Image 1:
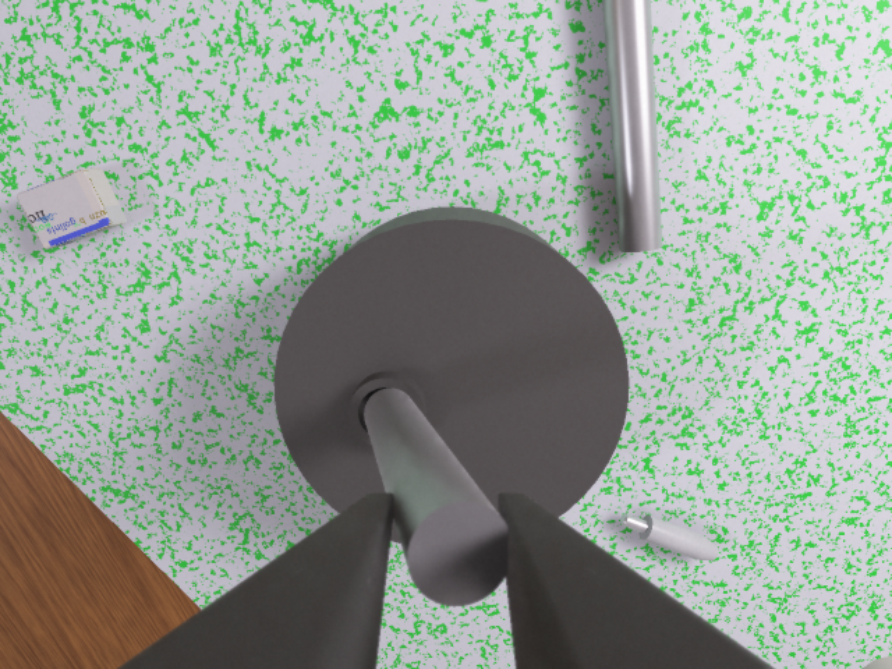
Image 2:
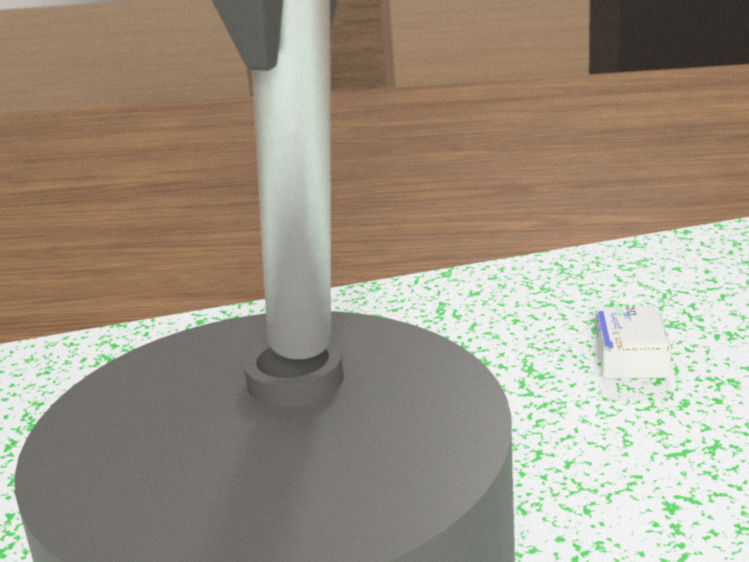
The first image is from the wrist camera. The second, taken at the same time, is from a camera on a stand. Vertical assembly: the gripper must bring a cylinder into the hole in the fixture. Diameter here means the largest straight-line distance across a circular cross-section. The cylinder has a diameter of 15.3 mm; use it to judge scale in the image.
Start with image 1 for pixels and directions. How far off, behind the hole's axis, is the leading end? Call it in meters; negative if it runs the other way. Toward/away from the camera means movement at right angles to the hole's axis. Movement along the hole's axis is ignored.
-0.004
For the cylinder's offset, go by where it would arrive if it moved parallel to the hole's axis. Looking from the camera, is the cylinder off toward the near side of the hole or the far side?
Near side
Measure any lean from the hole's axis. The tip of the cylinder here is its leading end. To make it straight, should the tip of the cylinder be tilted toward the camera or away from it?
The tip should be tilted 14° toward the camera.
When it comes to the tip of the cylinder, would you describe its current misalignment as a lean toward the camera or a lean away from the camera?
Away
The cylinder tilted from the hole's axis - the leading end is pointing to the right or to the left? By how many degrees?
9° left
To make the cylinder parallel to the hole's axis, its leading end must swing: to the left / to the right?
Right
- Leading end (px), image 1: (389, 413)
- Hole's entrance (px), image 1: (386, 414)
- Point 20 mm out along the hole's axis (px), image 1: (379, 443)
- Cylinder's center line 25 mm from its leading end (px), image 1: (400, 433)
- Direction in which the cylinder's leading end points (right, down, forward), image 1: [-0.20, -0.08, 0.98]
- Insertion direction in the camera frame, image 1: [0.01, -0.28, 0.96]
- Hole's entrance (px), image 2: (292, 358)
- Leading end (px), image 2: (299, 336)
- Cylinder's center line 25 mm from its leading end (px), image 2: (296, 256)
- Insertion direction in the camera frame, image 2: [0.08, 0.89, 0.44]
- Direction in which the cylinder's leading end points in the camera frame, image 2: [-0.02, 0.74, 0.67]
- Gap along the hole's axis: 0.008 m
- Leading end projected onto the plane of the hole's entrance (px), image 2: (302, 364)
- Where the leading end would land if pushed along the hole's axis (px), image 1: (392, 403)
